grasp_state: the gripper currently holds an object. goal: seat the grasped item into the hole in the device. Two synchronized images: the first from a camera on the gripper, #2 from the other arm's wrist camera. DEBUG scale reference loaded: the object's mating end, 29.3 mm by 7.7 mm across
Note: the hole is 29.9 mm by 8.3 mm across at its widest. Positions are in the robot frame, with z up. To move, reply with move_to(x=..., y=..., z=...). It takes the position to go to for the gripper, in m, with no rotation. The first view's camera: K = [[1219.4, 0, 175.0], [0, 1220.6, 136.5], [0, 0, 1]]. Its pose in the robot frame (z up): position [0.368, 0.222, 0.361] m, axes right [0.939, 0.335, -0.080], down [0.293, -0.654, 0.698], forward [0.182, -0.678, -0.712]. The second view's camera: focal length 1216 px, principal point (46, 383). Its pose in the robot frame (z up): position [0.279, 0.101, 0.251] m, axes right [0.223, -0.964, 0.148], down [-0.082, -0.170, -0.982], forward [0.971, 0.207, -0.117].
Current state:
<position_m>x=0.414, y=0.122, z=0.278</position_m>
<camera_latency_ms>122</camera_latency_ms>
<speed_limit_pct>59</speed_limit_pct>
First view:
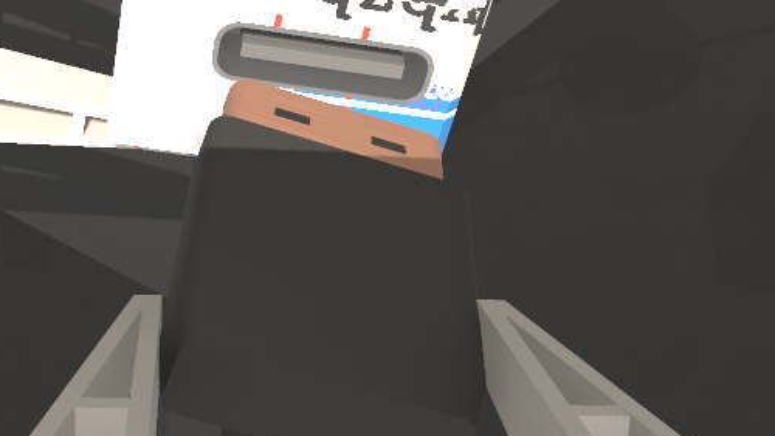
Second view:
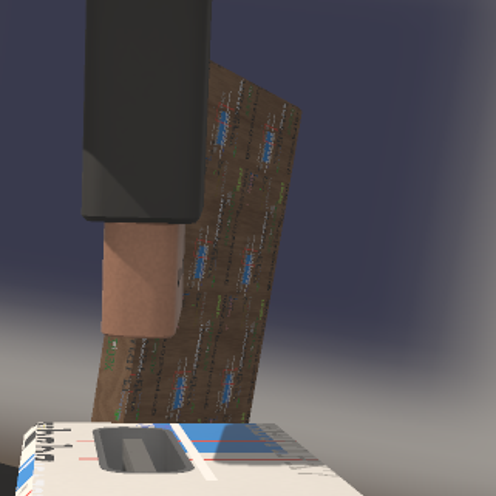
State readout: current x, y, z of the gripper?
x=0.414, y=0.122, z=0.278
